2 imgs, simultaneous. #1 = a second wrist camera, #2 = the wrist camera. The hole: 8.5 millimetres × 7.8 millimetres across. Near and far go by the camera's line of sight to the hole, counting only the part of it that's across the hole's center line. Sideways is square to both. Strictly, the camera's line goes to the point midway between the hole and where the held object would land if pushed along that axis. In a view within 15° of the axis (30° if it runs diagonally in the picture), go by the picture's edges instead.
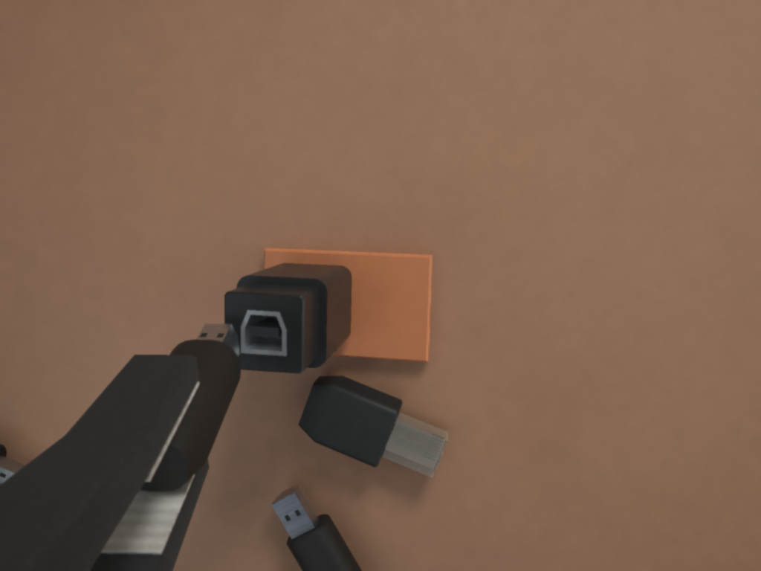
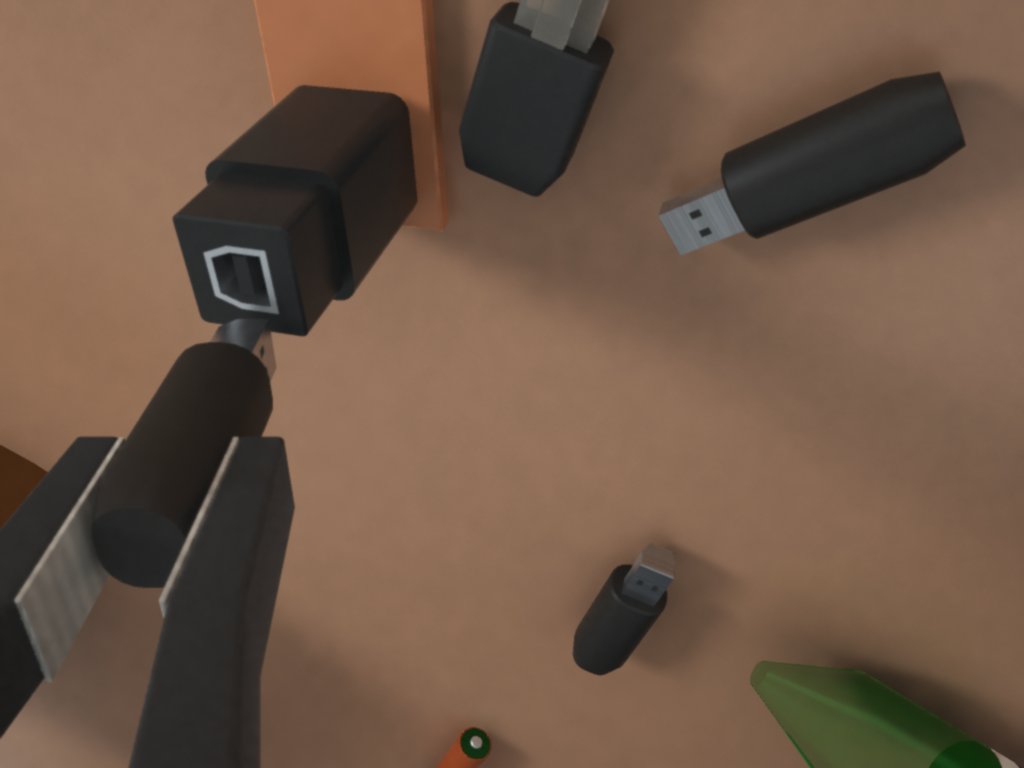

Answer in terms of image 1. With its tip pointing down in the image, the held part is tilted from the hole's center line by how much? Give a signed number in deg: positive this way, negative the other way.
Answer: -17

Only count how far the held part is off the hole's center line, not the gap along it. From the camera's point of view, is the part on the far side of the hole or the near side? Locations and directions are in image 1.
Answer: The far side

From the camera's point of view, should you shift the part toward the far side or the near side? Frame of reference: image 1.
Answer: The near side
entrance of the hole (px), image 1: (263, 332)
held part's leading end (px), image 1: (220, 338)
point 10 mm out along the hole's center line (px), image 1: (247, 342)
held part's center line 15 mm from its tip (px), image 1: (202, 373)
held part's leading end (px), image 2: (247, 343)
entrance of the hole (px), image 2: (240, 278)
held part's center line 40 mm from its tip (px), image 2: (154, 523)
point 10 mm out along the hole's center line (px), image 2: (204, 318)
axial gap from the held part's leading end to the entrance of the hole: 4 mm
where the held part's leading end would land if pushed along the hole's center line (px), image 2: (259, 328)
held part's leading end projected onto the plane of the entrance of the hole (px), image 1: (226, 335)
